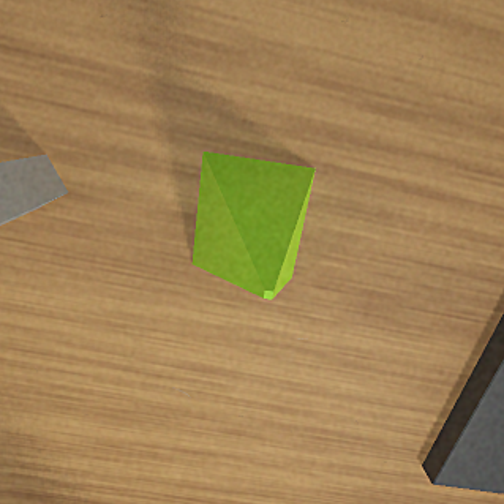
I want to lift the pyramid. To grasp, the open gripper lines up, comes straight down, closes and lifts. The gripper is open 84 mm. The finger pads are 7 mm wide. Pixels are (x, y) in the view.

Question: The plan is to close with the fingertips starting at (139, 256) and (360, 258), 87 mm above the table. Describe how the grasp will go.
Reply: It's held firmly, and lifts cleanly.
